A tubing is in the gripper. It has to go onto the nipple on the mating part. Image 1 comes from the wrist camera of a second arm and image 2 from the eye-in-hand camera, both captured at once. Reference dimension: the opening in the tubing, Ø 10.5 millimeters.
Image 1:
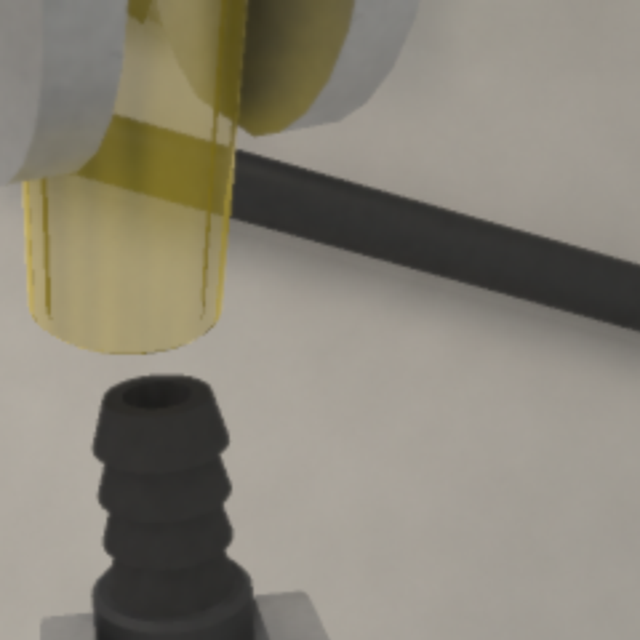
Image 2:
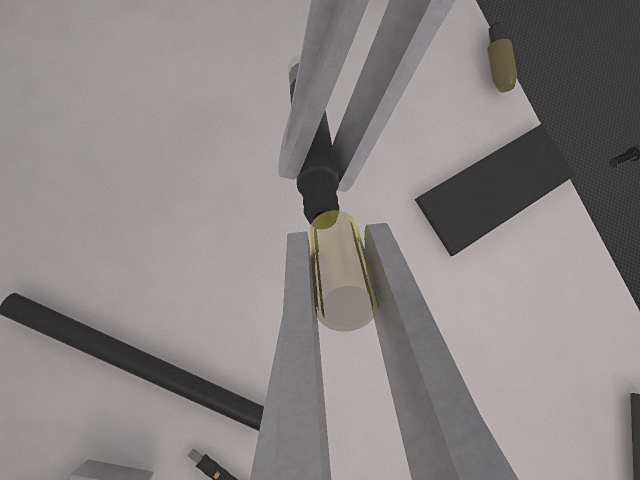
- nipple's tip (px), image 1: [157, 394]
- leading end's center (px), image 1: [125, 305]
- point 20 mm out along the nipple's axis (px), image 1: [134, 88]
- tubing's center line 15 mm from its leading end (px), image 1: [129, 67]
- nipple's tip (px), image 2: [322, 218]
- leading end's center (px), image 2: [333, 232]
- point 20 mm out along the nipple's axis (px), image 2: [329, 271]
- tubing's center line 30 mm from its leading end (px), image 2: [346, 304]
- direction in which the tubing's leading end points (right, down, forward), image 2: [-0.09, -0.51, 0.85]
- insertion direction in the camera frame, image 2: [-0.11, -0.68, 0.72]
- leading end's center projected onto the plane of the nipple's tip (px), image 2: [331, 214]
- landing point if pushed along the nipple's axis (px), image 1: [134, 407]
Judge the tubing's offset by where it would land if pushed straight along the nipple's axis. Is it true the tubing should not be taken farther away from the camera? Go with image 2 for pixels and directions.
No
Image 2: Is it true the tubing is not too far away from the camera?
Yes
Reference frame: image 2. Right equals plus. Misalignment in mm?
2.4 mm
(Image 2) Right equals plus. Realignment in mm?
-2.4 mm
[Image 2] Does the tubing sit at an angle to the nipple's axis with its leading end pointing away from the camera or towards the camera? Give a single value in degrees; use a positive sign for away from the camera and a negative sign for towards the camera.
+12
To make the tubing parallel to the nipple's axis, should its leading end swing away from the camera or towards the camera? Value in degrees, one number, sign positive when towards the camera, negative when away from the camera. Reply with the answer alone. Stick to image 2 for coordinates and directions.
+12
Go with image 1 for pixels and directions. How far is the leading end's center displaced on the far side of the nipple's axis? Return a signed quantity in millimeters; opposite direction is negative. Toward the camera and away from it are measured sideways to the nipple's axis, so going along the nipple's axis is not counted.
-2.0
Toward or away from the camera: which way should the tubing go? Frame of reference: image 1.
Away from the camera
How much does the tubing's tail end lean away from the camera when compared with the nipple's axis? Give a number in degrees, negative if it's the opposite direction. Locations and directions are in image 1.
-11
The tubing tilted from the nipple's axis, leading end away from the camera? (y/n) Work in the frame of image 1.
yes
